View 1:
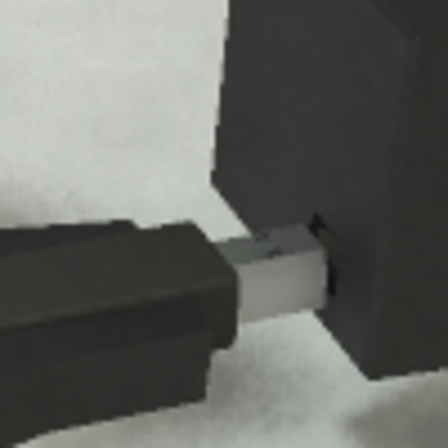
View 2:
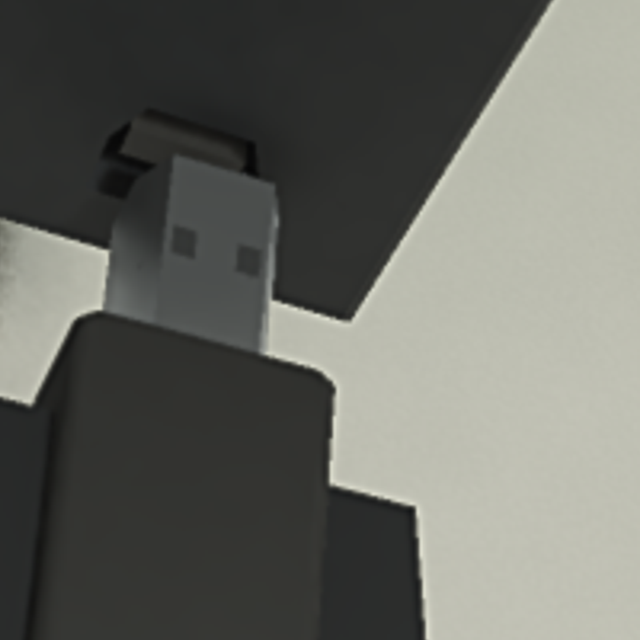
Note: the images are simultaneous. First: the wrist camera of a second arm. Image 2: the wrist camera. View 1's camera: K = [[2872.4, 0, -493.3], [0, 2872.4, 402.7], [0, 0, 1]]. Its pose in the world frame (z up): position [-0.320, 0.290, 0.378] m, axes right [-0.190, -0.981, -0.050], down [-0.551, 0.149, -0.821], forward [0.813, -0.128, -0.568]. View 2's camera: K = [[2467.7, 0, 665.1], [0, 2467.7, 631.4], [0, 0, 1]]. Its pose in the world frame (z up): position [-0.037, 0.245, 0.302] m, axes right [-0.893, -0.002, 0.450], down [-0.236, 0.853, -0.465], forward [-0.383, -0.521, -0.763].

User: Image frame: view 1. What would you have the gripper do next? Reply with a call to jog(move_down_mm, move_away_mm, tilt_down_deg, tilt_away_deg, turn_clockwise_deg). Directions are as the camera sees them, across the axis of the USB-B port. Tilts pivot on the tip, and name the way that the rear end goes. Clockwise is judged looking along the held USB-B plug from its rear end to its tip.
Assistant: jog(-1.0, 1.2, -3, 0, 0)
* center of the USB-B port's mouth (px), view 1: (322, 252)
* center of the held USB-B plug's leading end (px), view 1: (313, 262)
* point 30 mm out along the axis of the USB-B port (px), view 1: (74, 290)
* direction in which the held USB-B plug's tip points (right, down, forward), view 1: [0.97, -0.19, 0.13]
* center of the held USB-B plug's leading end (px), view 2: (204, 204)
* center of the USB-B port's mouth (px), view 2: (180, 169)
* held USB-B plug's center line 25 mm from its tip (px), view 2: (161, 603)
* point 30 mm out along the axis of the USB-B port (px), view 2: (116, 637)
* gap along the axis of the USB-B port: 1.8 mm
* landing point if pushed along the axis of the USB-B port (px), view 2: (207, 179)
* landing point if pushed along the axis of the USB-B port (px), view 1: (328, 260)

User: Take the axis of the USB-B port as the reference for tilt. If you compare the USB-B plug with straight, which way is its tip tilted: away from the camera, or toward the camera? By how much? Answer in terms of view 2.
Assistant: Toward the camera, 2.5 degrees

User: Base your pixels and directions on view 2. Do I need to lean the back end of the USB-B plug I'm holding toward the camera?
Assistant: Yes.
